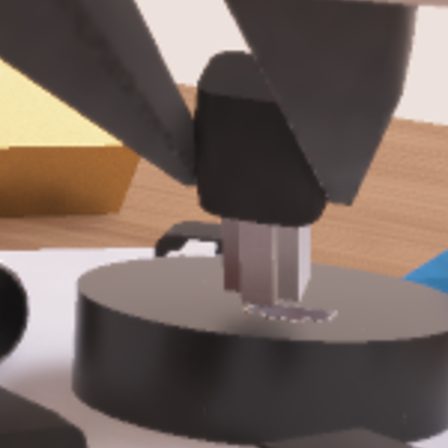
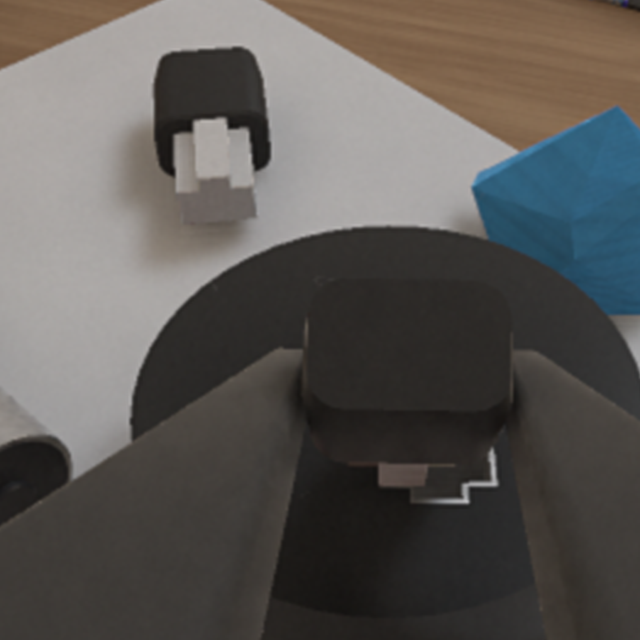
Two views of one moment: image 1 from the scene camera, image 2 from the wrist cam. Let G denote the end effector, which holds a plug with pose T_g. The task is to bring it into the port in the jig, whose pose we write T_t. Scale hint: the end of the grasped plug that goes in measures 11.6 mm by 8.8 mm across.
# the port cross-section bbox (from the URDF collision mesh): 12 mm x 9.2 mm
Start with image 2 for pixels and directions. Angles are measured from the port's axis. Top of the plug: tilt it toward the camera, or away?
Away
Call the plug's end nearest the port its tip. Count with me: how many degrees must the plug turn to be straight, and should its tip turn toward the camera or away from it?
27 degrees, toward the camera.
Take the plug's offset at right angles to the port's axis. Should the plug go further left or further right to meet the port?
right
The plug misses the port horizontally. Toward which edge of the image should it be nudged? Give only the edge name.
right
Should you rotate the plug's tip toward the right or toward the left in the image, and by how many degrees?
Toward the right, 2°
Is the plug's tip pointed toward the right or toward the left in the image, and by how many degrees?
Toward the left, 2°
